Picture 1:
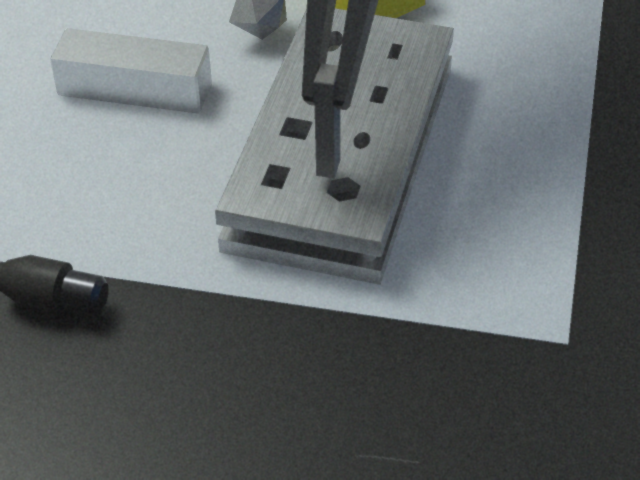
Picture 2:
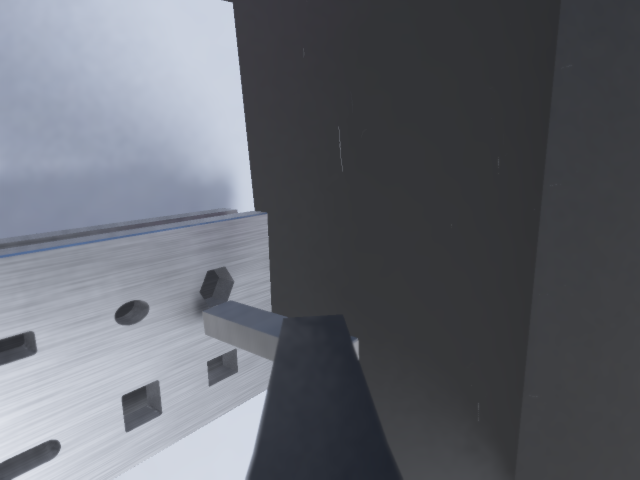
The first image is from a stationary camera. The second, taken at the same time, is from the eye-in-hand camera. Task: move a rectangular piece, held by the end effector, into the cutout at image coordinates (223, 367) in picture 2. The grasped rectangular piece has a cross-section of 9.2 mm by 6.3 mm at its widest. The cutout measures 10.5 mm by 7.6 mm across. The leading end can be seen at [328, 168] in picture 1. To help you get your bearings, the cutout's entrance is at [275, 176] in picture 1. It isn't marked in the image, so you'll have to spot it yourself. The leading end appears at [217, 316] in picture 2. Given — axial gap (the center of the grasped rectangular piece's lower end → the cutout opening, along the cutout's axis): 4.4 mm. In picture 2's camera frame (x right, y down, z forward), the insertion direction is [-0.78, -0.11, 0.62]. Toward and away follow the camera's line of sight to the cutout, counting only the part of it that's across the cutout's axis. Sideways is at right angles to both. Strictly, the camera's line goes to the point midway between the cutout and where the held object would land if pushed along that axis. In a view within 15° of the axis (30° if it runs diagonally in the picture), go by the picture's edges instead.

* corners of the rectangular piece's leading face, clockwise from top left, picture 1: [322, 157], [340, 160], [334, 179], [316, 176]
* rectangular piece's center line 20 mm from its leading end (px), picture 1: [327, 124]
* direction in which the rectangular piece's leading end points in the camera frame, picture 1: [0.02, 0.67, 0.74]
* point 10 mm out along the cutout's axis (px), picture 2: [246, 377]
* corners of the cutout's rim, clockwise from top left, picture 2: [206, 361], [236, 348], [238, 372], [208, 387]
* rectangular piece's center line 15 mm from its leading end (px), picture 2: [256, 330]
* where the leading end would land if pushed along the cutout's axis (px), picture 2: [207, 313]
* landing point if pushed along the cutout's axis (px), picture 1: [328, 177]
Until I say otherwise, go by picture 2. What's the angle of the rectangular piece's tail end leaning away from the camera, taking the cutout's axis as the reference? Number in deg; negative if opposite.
0
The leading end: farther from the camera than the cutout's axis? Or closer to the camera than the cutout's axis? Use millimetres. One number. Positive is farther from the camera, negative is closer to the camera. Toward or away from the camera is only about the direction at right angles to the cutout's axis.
-13.5
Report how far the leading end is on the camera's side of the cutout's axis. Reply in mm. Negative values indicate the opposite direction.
13.5
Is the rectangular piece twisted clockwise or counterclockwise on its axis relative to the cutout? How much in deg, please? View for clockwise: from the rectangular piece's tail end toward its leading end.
3 deg counterclockwise
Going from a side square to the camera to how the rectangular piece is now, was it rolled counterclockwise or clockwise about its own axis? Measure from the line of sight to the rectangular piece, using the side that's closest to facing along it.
counterclockwise
